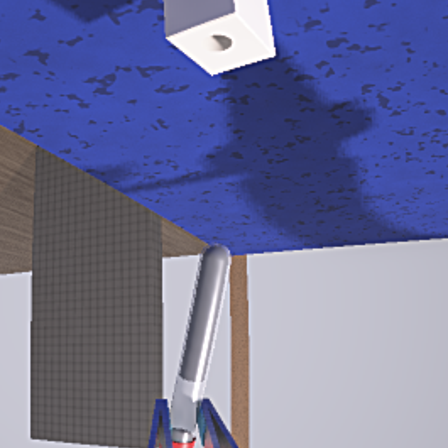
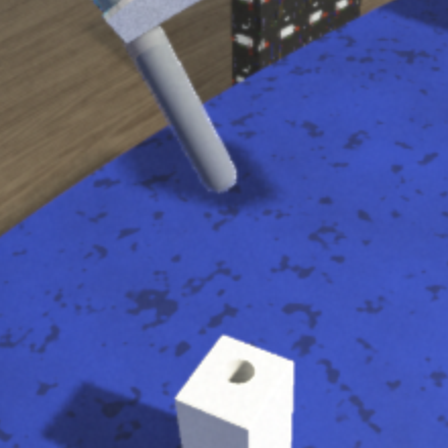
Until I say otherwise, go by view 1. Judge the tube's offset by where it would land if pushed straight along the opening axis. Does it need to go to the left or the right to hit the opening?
right
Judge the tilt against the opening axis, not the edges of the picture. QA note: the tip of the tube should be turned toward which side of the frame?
Left
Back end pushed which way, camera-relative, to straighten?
Toward the camera.
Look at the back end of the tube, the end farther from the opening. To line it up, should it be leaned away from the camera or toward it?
Toward it
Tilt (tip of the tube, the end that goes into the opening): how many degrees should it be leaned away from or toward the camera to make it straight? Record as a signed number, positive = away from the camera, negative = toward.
17.8°
